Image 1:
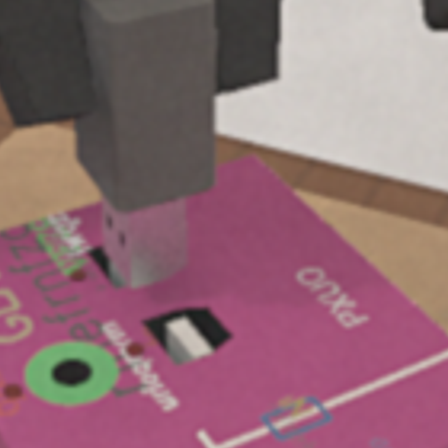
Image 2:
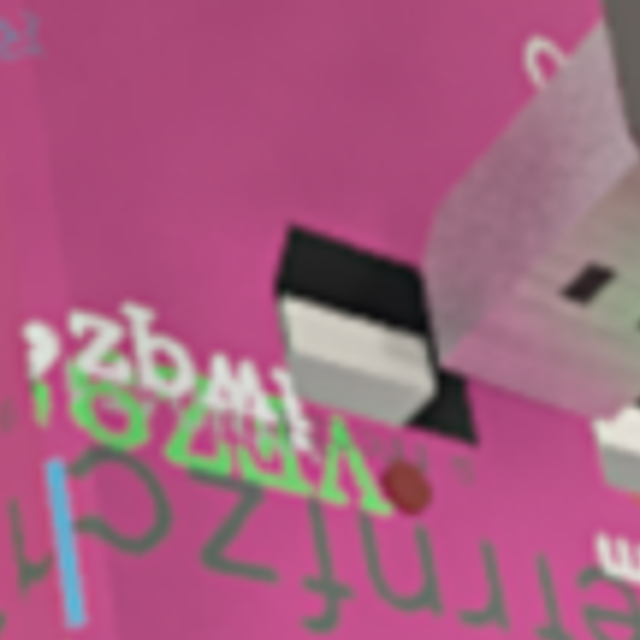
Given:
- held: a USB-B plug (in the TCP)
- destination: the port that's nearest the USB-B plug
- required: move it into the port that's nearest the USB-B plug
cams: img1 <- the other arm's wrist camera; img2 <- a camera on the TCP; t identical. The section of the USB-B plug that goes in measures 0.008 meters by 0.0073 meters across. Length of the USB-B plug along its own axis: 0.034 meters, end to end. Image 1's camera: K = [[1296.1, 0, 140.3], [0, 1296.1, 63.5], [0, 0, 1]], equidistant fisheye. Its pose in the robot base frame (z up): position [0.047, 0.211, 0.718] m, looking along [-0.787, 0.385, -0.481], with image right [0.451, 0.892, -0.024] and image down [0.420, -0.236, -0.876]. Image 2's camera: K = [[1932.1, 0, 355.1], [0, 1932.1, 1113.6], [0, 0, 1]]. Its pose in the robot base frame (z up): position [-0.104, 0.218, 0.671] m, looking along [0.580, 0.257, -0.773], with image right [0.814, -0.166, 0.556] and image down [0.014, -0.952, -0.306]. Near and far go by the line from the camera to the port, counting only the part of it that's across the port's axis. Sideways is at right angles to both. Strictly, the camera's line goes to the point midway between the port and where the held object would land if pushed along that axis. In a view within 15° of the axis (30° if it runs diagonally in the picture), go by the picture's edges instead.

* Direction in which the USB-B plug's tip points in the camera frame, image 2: [-0.56, 0.31, 0.77]
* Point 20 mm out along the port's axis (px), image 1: (124, 114)
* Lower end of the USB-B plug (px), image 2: (508, 315)
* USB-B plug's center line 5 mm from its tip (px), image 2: (597, 226)

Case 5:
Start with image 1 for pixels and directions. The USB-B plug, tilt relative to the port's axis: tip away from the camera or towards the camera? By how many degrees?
0°
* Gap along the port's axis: 2.6 mm
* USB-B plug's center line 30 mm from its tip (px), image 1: (140, 27)
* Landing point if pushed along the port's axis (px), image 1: (147, 280)
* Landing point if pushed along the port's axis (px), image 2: (465, 358)
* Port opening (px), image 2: (372, 332)

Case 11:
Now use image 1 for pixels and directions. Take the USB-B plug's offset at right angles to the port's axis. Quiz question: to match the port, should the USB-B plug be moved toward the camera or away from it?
Away from it
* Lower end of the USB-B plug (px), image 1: (147, 262)

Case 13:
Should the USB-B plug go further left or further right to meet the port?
left
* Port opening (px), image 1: (129, 260)
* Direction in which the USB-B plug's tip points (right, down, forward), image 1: [0.02, 0.88, 0.48]
